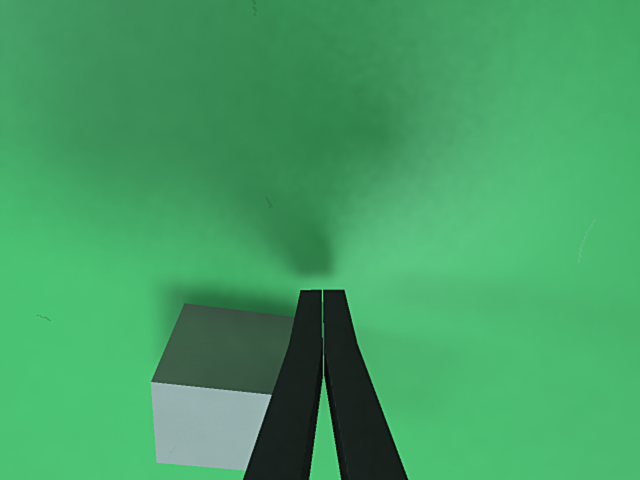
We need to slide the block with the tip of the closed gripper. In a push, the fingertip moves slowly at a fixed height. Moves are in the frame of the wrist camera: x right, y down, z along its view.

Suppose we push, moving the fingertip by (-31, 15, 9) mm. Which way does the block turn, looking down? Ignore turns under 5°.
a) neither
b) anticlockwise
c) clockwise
b

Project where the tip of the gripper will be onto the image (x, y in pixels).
(223, 349)

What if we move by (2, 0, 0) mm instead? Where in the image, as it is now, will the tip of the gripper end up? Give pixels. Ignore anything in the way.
(328, 305)

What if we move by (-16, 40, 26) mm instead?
(276, 407)

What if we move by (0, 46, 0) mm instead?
(322, 463)
